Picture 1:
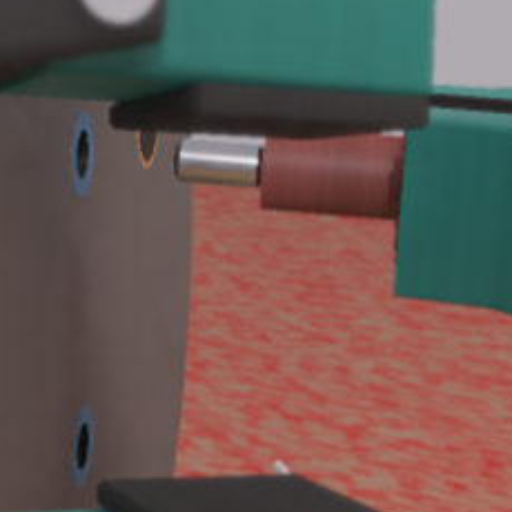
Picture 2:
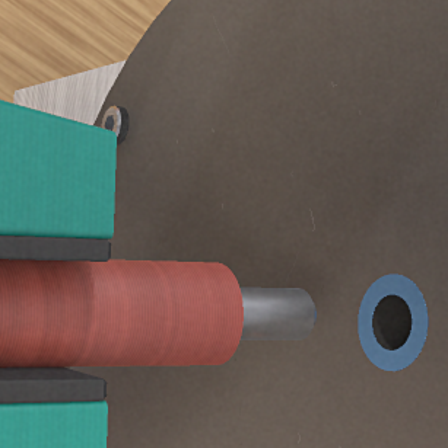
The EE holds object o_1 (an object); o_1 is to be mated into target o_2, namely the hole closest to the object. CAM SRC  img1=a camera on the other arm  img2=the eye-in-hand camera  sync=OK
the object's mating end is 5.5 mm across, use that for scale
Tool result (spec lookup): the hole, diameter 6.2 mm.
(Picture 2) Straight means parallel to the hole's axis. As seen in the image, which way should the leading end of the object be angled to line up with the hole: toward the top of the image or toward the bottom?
bottom
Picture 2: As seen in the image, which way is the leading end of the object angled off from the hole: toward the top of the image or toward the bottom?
top
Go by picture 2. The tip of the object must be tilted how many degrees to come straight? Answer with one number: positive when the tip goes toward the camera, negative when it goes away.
-3°
